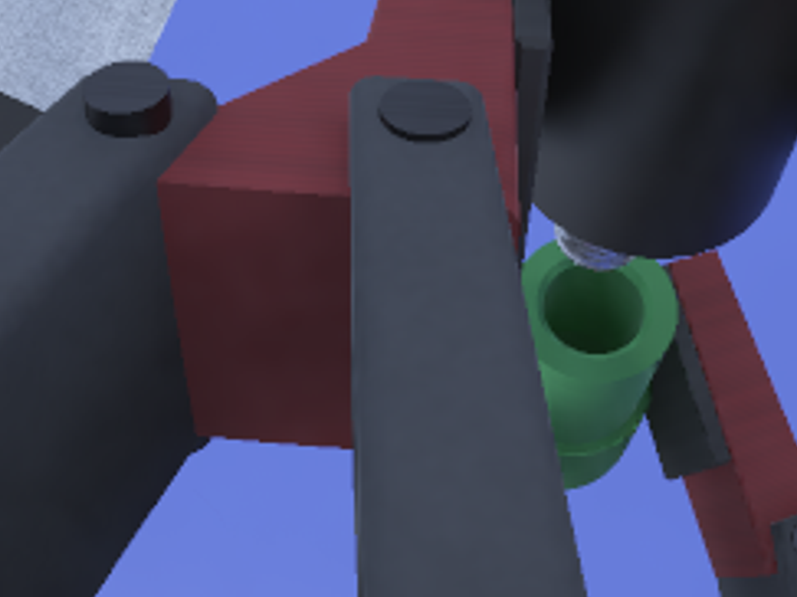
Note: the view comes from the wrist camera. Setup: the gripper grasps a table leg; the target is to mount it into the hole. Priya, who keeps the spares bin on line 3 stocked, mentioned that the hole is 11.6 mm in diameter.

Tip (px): [598, 232]
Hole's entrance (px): [595, 304]
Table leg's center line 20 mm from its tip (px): [642, 125]
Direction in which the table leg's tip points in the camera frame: [-0.12, 0.63, 0.76]
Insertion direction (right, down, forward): [-0.07, 0.64, 0.76]
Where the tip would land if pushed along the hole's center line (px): [584, 274]

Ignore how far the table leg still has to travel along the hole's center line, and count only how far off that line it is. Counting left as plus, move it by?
-2.2 mm

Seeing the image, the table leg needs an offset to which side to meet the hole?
The right

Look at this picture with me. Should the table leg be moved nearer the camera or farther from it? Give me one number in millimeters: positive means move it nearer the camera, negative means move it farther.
+3.3 mm

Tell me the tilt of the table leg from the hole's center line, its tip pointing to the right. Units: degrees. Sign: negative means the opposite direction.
-3

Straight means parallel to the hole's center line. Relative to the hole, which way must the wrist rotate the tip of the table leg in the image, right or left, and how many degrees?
Right, 3 degrees
